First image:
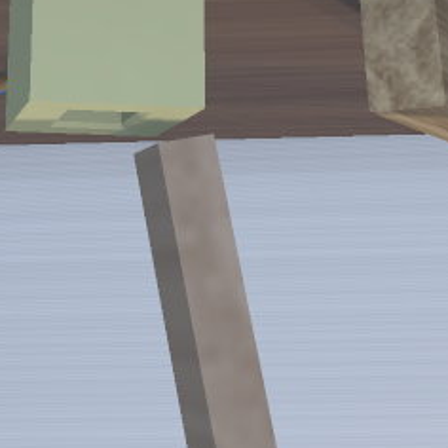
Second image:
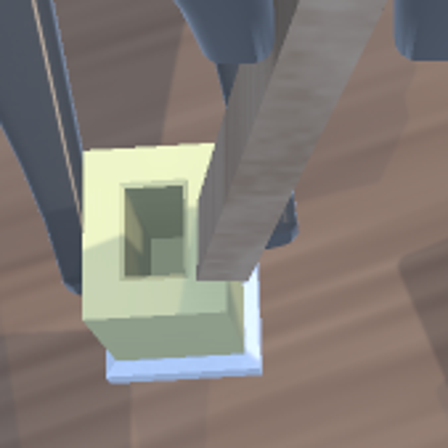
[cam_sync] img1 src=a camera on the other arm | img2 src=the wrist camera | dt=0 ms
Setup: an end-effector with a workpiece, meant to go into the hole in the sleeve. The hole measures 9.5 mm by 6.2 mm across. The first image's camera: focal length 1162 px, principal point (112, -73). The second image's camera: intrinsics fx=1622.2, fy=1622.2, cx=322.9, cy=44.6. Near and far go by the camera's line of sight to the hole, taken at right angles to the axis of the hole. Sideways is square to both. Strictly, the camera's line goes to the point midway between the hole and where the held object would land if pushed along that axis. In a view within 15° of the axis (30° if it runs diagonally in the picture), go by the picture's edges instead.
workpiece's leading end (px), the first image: (172, 144)
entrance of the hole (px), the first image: (98, 120)
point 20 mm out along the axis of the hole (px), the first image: (94, 358)
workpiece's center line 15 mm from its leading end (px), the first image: (204, 313)
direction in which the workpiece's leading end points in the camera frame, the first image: [-0.18, -0.95, 0.26]
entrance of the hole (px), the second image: (153, 229)
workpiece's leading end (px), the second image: (222, 239)
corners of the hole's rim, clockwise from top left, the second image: (123, 187), (182, 183), (184, 272), (124, 276)
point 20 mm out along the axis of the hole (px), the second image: (124, 172)
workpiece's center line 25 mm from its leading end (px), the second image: (251, 167)
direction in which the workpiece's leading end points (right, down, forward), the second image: [-0.16, 0.36, 0.92]
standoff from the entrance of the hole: 1.6 mm
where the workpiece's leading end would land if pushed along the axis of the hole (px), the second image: (224, 243)
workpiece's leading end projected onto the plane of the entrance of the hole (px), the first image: (172, 126)
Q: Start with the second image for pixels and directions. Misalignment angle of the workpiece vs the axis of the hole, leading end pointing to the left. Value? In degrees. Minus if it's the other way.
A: 10.1
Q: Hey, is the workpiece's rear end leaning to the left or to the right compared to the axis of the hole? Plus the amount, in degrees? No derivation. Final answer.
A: 10.1° right
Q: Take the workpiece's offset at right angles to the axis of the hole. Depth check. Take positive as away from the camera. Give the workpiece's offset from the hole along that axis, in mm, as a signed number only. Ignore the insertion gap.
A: -4.6
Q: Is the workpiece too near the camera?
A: Yes
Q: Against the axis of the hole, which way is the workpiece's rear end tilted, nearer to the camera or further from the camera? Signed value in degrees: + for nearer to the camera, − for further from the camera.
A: 4.9
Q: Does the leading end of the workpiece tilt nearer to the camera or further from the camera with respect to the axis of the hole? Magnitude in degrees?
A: 4.9° further
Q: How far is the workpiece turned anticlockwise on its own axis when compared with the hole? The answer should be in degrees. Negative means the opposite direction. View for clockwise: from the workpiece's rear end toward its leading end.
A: -2.3
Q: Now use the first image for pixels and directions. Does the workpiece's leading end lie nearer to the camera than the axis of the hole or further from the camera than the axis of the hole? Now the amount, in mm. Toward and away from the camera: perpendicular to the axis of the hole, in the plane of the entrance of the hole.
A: 3.5 mm further
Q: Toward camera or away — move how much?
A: 3.5 mm toward the camera.
